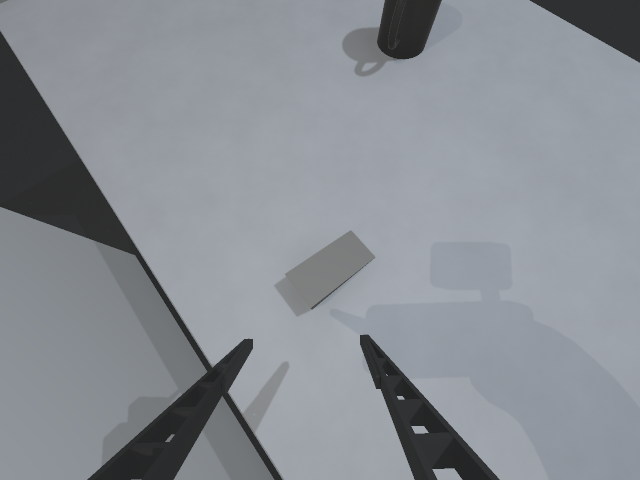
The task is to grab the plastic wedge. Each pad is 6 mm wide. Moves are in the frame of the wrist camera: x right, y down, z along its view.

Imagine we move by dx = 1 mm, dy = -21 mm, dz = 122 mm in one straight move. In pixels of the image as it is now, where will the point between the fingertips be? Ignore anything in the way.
(313, 275)

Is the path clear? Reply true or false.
false

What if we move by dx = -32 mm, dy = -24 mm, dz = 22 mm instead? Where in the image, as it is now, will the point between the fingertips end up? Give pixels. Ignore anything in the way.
(259, 292)

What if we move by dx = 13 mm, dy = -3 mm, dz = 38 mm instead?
(327, 316)
